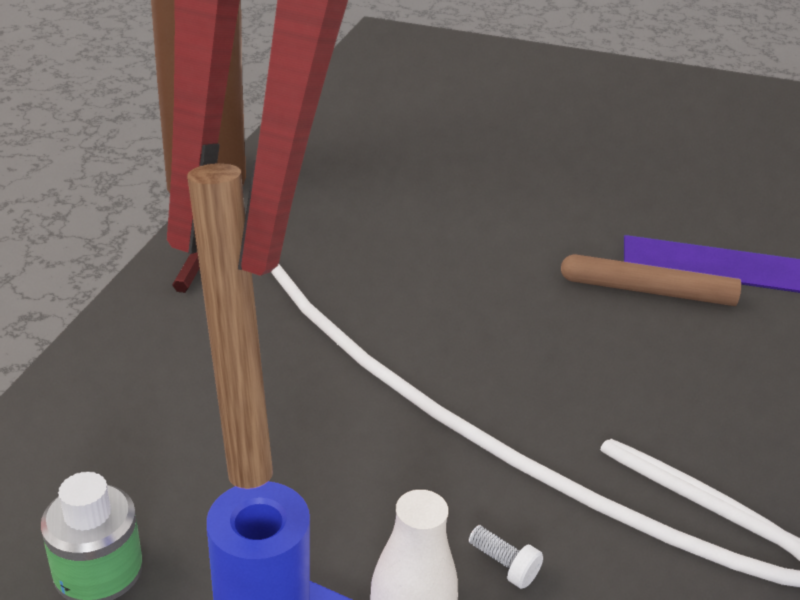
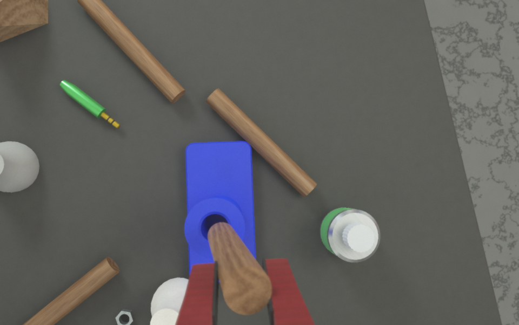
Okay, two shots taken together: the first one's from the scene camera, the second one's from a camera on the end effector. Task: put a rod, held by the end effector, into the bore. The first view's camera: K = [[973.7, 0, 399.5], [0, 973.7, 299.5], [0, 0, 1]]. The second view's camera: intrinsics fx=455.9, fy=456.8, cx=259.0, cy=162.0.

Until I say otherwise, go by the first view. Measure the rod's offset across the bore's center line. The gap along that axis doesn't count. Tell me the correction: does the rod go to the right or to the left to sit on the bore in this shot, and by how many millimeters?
To the right, 2 millimeters
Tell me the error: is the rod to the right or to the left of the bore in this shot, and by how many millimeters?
To the left, 2 millimeters
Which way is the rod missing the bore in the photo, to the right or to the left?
It's missing it to the left.
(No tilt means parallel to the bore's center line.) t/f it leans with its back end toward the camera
false
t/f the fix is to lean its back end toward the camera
true
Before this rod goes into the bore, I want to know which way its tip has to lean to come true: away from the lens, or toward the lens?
Away from the lens
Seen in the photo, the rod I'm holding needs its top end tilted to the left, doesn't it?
No
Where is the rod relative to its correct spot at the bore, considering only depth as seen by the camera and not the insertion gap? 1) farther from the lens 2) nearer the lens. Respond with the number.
1
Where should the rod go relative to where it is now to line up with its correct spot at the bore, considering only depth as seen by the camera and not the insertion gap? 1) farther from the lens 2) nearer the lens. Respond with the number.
2
